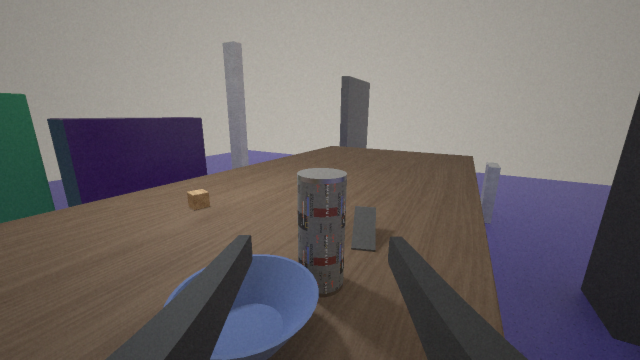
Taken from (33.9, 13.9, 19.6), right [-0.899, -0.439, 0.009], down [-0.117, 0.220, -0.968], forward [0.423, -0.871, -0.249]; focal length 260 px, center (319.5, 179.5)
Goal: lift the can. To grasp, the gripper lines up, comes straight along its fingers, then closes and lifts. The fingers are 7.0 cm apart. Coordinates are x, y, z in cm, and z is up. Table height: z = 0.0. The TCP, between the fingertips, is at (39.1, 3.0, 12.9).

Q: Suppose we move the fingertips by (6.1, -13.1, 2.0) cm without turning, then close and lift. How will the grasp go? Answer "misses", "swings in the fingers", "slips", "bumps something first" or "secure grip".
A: misses

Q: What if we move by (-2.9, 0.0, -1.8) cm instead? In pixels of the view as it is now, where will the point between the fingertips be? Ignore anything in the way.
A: (373, 294)

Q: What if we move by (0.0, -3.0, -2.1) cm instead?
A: (340, 255)
